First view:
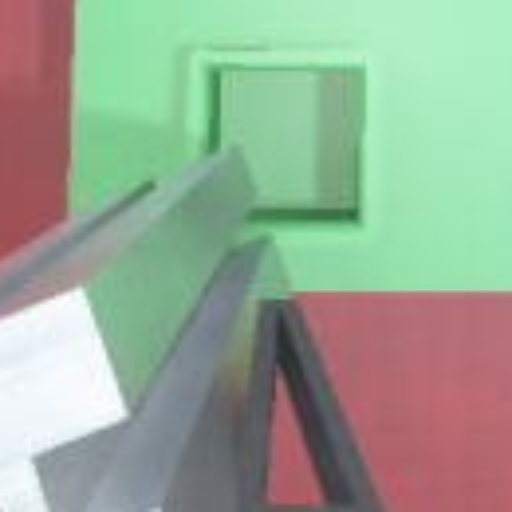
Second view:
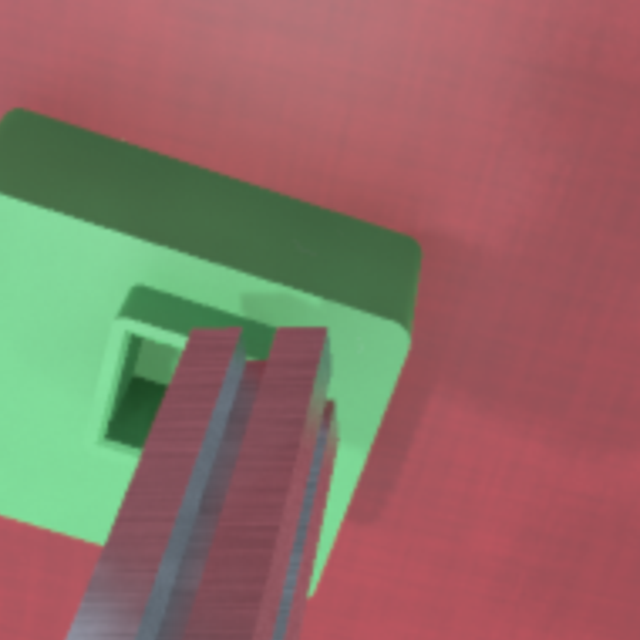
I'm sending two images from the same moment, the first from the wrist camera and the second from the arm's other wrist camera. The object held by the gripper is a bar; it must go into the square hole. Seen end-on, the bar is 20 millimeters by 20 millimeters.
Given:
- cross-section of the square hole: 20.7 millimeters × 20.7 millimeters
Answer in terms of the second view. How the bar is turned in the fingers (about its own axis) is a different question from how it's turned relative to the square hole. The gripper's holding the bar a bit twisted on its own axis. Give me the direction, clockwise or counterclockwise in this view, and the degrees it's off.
Counterclockwise, 22°
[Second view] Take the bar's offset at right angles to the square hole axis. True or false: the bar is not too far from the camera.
True
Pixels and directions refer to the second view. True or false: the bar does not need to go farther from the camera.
False
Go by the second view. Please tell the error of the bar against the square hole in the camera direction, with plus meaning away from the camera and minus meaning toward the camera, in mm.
-12.6 mm
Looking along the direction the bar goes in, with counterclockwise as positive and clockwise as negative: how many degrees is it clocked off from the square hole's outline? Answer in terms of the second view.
21°
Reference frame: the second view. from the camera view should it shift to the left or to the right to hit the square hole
to the left
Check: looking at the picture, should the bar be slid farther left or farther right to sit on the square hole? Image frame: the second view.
Farther left
